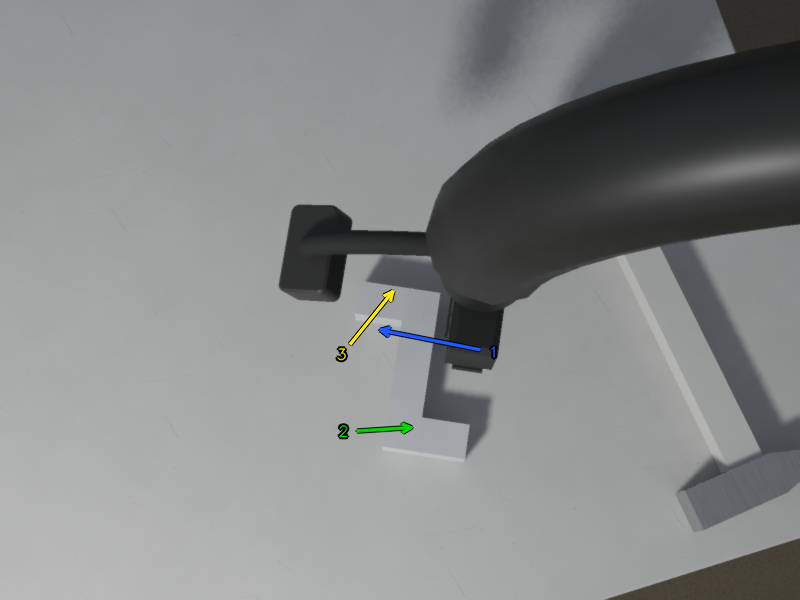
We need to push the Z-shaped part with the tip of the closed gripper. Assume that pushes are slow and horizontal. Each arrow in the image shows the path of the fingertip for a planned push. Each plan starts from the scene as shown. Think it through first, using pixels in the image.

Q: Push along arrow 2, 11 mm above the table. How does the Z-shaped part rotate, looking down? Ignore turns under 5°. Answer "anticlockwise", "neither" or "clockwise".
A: Center of mass: (411, 371)
Path: (357, 430) to (410, 427)
Looking along the push, its line passes 40 mm right of the center of mass.
Pushing on the right turns it counterclockwise.
Answer: anticlockwise

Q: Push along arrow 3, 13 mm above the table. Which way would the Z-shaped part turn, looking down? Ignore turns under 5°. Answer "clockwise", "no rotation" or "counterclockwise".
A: Center of mass: (411, 371)
Path: (350, 343) to (392, 291)
Looking along the push, its line passes 46 mm left of the center of mass.
Pushing on the left turns it clockwise.
Answer: clockwise
